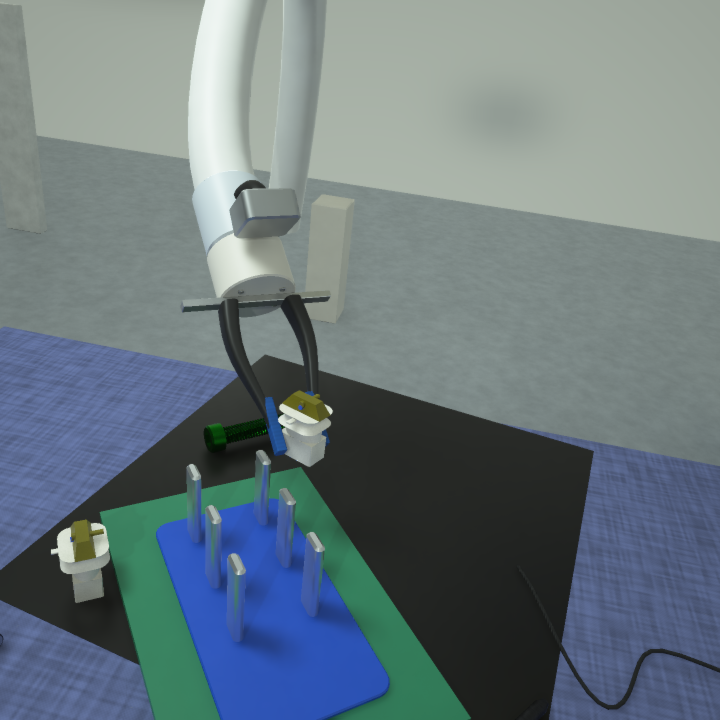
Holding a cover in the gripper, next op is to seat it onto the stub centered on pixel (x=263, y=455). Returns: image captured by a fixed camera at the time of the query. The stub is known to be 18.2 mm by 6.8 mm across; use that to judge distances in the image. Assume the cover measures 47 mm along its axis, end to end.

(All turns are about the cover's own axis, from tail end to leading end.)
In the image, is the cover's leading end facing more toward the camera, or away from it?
Away
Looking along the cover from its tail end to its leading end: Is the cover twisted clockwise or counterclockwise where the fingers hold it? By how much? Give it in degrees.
Counterclockwise, 28 degrees
